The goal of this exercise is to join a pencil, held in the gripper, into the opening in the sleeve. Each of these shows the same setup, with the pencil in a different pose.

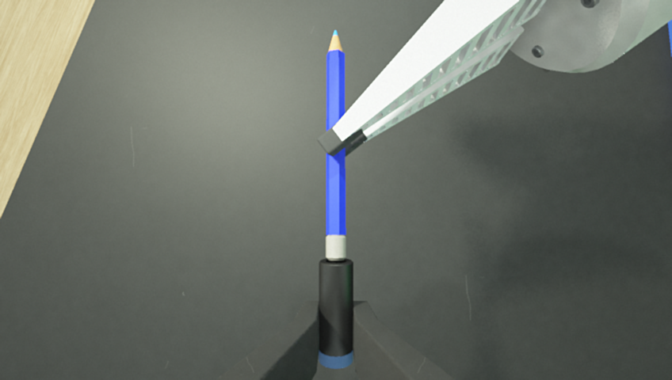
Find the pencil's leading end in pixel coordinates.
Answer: x=336, y=259

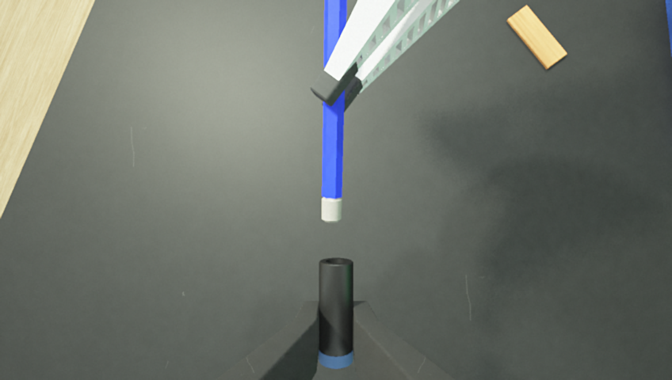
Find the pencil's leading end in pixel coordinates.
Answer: x=331, y=220

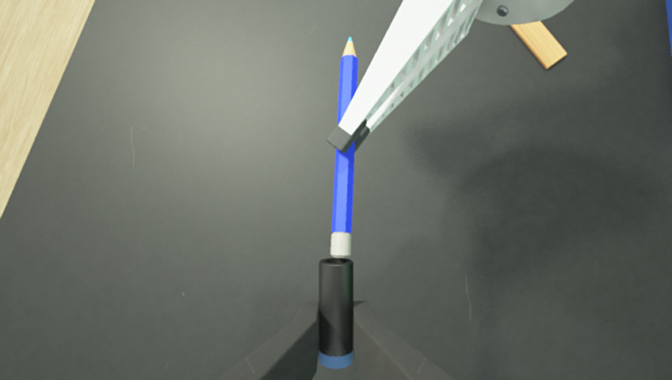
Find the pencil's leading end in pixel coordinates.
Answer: x=340, y=257

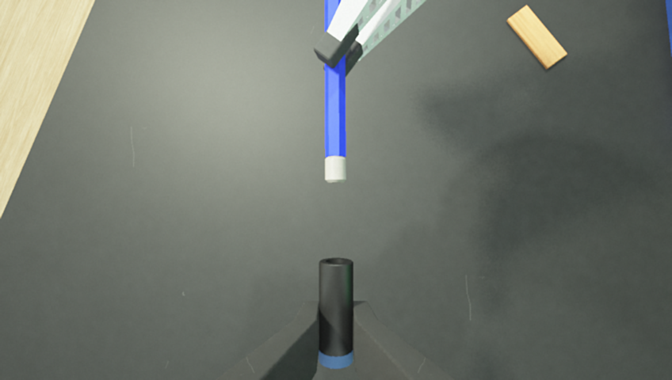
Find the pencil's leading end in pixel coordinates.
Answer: x=335, y=182

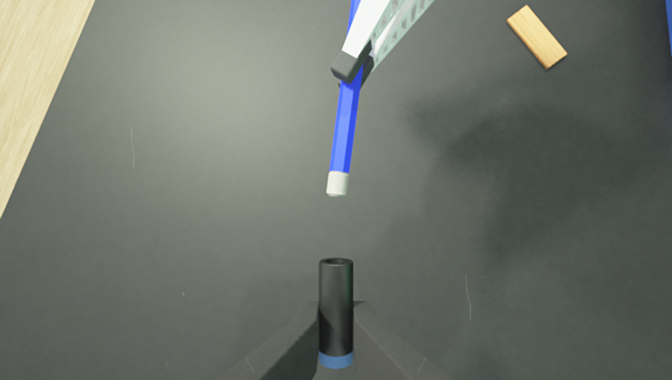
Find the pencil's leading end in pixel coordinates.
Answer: x=336, y=196

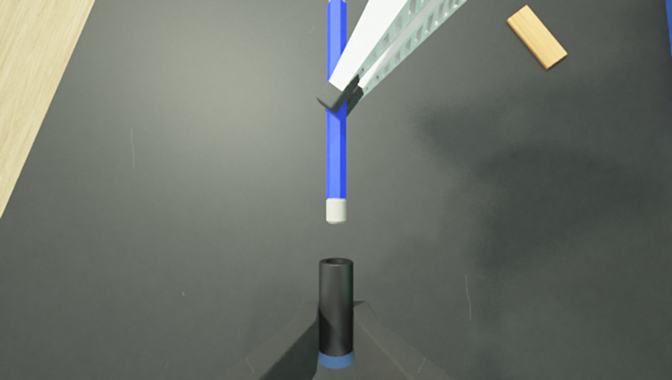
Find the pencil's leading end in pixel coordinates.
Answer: x=336, y=222

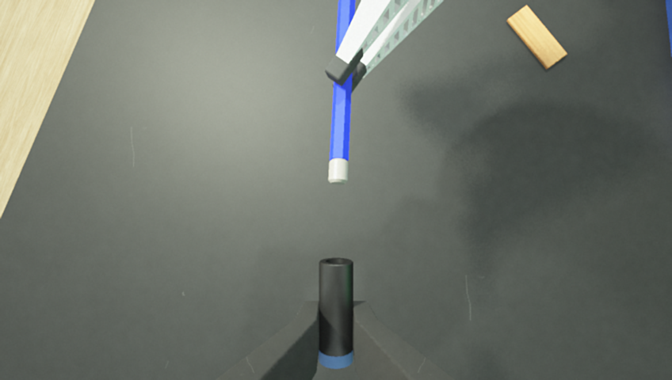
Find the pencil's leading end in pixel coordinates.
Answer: x=337, y=183

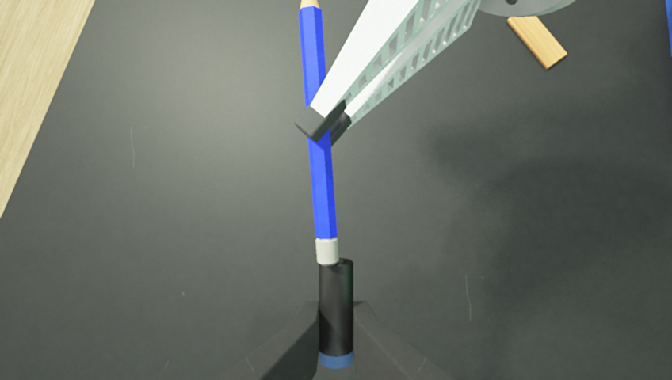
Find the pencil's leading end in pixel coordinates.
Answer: x=328, y=263
